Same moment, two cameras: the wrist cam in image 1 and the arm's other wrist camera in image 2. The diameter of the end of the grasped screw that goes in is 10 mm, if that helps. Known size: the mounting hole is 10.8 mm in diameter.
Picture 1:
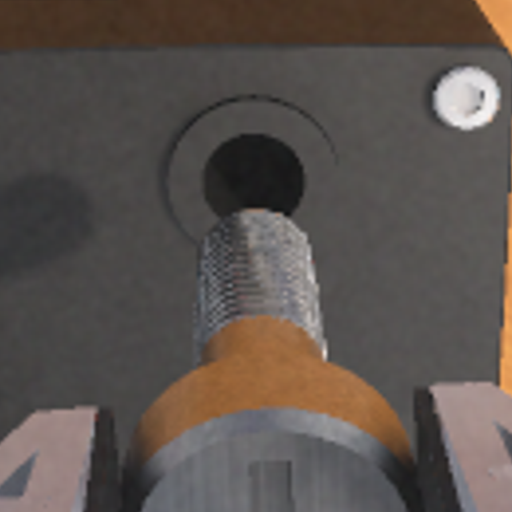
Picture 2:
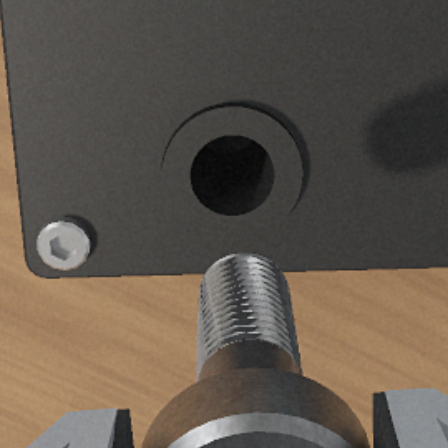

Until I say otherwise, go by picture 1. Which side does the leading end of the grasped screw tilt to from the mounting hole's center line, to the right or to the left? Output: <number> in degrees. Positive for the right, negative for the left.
-1
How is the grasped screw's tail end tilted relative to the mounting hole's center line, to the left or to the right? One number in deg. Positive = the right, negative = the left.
1
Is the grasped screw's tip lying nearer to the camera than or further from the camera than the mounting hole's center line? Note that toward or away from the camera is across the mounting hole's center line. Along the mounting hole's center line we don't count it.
Nearer
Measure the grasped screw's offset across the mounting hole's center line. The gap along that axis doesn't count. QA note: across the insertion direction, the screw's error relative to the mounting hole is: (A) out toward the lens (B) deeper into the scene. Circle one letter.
A
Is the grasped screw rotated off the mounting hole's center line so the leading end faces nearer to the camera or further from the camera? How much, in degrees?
Nearer, 1 deg
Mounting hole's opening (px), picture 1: (253, 182)
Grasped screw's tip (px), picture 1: (254, 259)
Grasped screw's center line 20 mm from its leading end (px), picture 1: (261, 364)
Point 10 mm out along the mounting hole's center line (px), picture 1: (254, 214)
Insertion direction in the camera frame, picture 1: [0.00, -0.43, 0.90]
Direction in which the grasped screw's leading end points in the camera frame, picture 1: [-0.02, -0.46, 0.89]
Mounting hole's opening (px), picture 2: (232, 176)
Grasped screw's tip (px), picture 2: (243, 292)
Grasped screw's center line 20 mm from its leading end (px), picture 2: (249, 377)
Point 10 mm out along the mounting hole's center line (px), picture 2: (235, 203)
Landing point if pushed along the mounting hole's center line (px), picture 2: (233, 197)
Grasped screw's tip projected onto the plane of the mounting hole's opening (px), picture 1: (252, 156)
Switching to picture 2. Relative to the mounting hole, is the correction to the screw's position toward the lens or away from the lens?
Toward the lens
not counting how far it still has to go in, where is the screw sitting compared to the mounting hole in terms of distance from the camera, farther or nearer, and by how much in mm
farther, 2.9 mm
